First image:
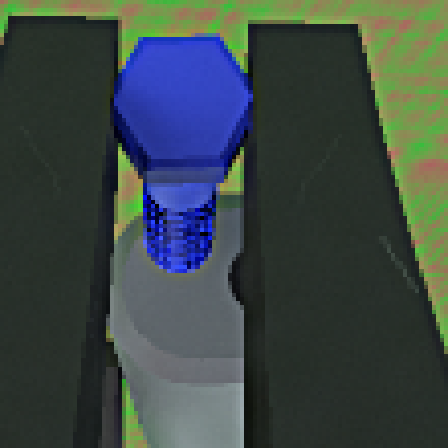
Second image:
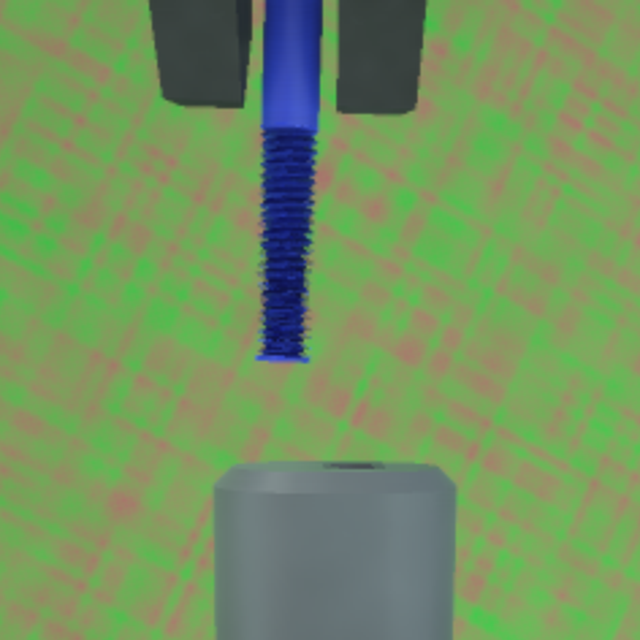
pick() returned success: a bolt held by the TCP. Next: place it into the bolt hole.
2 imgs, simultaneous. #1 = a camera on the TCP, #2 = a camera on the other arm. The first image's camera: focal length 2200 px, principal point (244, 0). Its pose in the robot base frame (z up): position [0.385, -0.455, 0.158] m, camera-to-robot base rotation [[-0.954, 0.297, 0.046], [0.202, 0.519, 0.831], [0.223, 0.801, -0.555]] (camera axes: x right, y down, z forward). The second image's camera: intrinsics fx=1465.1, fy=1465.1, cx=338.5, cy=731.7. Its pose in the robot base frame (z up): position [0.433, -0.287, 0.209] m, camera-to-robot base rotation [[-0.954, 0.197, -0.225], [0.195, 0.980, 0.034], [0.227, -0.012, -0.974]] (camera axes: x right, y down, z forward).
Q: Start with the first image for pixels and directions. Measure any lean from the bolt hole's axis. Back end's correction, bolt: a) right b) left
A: b
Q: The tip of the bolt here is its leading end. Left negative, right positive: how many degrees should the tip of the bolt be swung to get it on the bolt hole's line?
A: 2.0°
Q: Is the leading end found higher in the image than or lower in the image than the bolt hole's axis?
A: higher
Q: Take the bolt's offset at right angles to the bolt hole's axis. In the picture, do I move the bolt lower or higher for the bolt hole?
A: Move it lower in the picture.
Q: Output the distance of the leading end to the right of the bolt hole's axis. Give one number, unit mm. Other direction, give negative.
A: -6.3
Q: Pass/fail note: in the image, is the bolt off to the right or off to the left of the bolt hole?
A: Off to the left
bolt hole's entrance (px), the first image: (265, 277)
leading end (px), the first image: (178, 239)
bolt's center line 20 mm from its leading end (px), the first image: (180, 170)
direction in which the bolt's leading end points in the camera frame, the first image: [-0.03, 0.32, 0.95]
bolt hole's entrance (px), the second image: (353, 466)
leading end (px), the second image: (282, 361)
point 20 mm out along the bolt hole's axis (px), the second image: (356, 227)
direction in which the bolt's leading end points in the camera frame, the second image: [-0.04, 0.96, 0.26]
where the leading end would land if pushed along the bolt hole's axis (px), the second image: (282, 464)
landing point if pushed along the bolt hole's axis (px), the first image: (182, 266)
